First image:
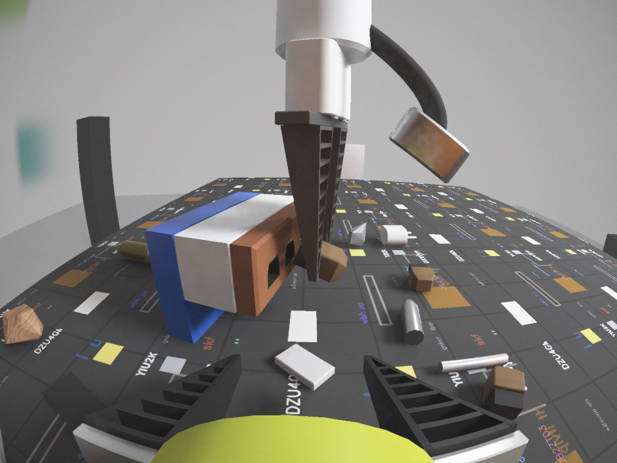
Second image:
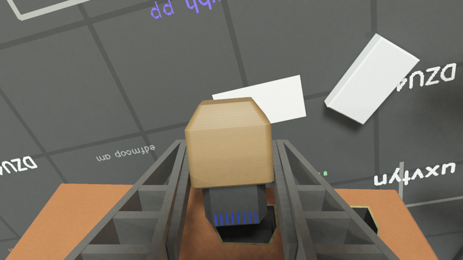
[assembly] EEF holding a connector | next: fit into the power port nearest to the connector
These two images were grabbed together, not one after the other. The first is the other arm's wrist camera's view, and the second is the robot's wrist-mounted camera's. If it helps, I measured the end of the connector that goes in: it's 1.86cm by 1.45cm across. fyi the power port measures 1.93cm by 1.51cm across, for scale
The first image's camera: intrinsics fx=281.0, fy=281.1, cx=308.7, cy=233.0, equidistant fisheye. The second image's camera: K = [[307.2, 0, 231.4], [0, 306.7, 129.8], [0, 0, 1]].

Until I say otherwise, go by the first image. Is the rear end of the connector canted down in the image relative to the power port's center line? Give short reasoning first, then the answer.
Tip at (299, 249)
30 mm back along its center line: (337, 266)
If it were straight, that would be at (340, 254)
The difference has a component of 11.9 px down in the image
At about 1.43 px/mm, that's 11.9 / 1.43 = 8.3 mm
Its rear end leans asin(8.3 / 30) = 16° that way, so its tip points up in the image
Answer: yes

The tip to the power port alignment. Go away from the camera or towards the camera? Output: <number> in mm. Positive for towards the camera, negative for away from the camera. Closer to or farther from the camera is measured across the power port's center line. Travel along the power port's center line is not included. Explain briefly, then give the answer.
The first image: tip at (299, 249), power port at (290, 251)
The second image: tip at (236, 213), power port at (245, 222)
Let g be the gap along the axis, d the offset away from the first image's camera, and s the offset downward in the first image
s ≈ -2.5 mm
In the first image it looks 6.0 mm out along the axis: 0.95 g + 0.3 d = 6.0
In the second image it looks -2.9 mm across the axis (right is positive): -0.93 d + 0.37 s = -2.9
Solving: g = 5.6 mm, d = 2.1 mm
Answer: 2.1

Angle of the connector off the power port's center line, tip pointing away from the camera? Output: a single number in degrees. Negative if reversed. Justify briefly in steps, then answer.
If it were straight, the connector would be seen about 74° from end-on
It's seen about 88° from end-on
Its rear end leans 88 - 74 = 14° away from the camera, so its tip points towards the camera
Answer: -14

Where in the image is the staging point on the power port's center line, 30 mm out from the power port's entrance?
(331, 257)

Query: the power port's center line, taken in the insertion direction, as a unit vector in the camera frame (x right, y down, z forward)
[-0.97, -0.11, 0.24]

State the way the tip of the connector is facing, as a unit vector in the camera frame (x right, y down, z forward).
[-0.92, -0.39, 0.03]

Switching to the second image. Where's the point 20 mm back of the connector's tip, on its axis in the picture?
(230, 150)

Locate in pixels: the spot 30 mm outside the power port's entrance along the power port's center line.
(248, 145)

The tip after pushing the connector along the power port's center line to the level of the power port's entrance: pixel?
(236, 226)

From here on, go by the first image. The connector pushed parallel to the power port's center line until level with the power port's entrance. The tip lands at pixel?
(291, 248)

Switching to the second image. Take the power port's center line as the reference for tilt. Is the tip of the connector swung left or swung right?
It's swung right.

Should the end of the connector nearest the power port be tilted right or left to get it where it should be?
left
